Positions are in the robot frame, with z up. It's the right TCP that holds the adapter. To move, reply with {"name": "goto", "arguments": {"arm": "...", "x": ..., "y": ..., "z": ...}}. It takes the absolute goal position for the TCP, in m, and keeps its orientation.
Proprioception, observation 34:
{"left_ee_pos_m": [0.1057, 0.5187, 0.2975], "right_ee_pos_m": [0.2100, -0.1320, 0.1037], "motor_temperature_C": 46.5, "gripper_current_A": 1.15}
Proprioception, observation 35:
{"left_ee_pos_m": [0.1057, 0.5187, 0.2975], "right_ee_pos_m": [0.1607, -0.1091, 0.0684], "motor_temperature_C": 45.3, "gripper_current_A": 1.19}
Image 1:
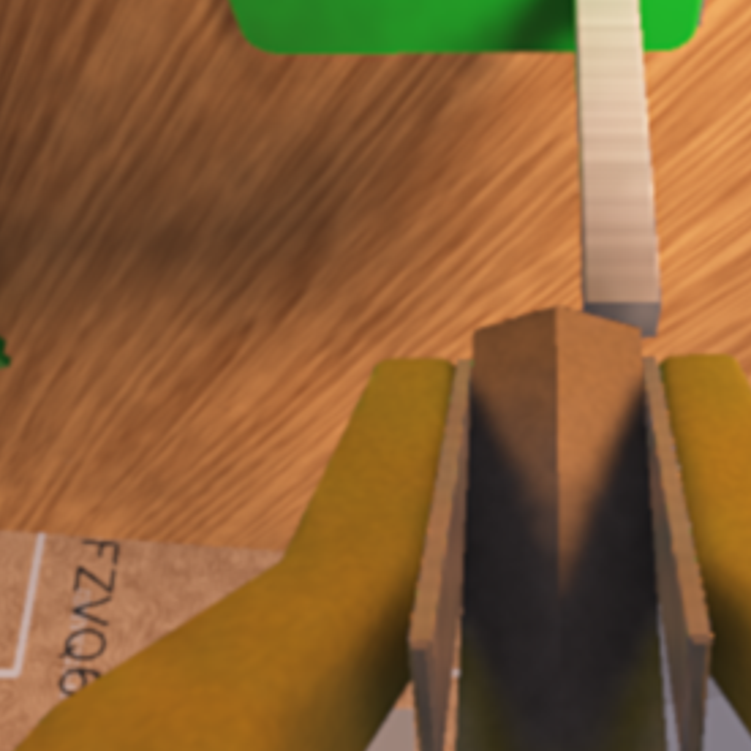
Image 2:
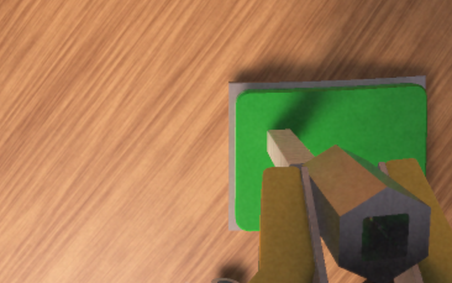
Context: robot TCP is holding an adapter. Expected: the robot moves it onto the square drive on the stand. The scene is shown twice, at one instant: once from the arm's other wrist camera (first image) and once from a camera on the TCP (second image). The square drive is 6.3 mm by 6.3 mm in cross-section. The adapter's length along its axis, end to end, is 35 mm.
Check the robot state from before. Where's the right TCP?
[0.1607, -0.1091, 0.0684]

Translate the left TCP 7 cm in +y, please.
{"name": "goto", "arguments": {"arm": "left", "x": 0.1057, "y": 0.5887, "z": 0.2975}}
